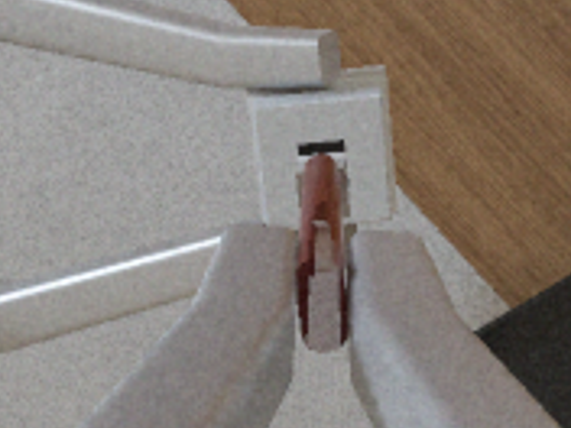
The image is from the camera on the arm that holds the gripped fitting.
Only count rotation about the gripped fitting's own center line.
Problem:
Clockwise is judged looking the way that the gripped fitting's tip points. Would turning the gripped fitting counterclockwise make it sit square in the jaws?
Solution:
no
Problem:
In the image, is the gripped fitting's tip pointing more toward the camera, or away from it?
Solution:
away
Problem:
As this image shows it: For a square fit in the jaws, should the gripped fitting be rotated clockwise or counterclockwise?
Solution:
clockwise
